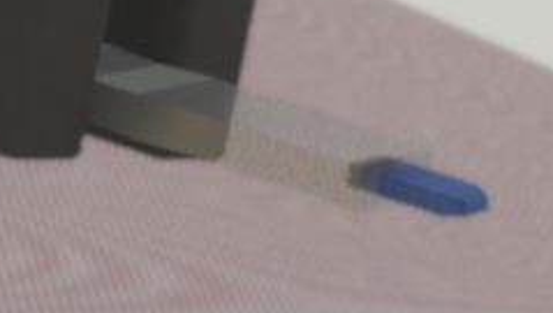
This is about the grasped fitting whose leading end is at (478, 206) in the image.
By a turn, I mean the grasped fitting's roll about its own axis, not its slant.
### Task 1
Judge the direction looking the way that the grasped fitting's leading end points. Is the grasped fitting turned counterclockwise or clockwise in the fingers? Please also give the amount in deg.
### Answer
clockwise, 9.8°
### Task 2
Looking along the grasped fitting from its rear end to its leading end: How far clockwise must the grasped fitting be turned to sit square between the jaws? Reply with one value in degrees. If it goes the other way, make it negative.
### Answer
-9.8
